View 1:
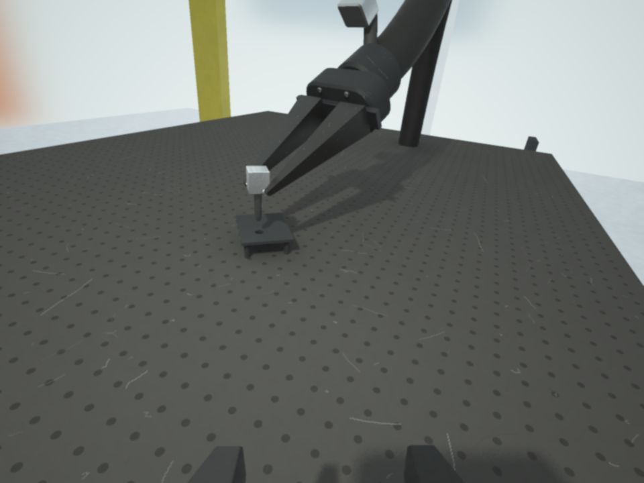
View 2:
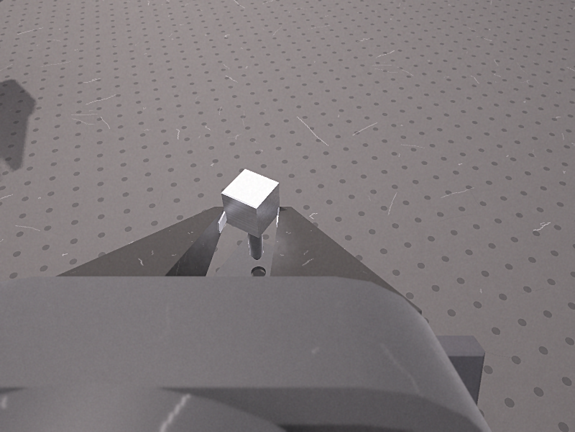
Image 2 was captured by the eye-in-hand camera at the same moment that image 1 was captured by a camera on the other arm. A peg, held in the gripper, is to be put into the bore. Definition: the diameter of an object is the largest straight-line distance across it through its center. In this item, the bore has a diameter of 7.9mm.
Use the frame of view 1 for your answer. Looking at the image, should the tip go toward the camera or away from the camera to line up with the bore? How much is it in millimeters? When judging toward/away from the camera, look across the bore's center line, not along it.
away, 0.5 mm
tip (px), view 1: [258, 220]
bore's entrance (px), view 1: [259, 232]
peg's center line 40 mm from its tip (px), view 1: [257, 178]
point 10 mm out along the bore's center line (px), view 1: [259, 222]
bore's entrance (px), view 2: [258, 272]
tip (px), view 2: [257, 257]
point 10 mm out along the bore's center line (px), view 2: [257, 261]
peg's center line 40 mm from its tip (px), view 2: [251, 201]
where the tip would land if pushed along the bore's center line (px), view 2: [258, 271]
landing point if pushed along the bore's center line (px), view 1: [258, 232]
